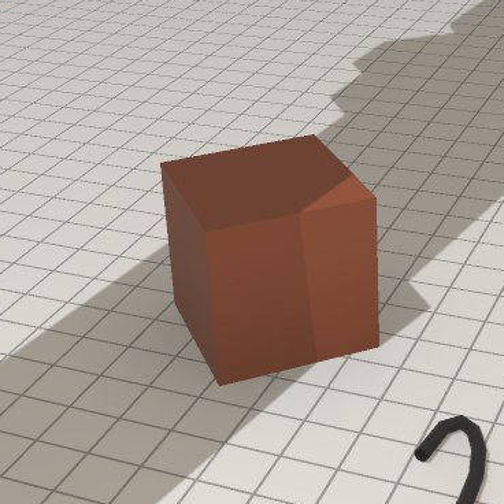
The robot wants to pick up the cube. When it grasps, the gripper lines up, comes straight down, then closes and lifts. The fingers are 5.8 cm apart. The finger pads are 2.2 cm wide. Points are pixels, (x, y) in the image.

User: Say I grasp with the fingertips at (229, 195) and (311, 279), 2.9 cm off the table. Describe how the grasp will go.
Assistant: It's held firmly, and lifts cleanly.
